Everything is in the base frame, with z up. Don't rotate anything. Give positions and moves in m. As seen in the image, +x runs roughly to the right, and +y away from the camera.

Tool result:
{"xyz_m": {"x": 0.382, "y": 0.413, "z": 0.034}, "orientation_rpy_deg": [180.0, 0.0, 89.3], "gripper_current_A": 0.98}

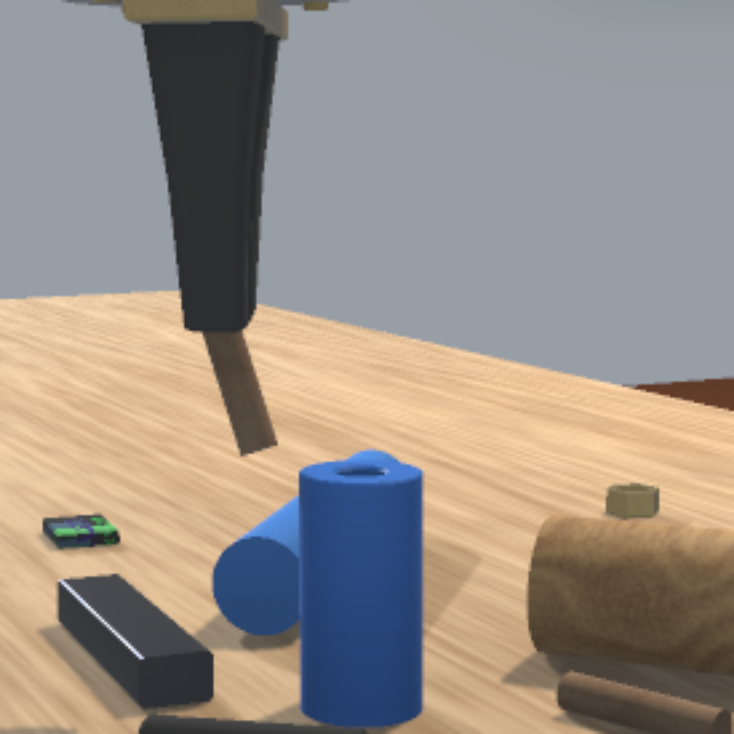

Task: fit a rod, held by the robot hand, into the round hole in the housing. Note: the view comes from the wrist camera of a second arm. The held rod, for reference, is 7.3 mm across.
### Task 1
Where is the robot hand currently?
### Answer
{"x": 0.382, "y": 0.413, "z": 0.034}
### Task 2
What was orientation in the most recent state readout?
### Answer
[180.0, 0.0, 89.3]
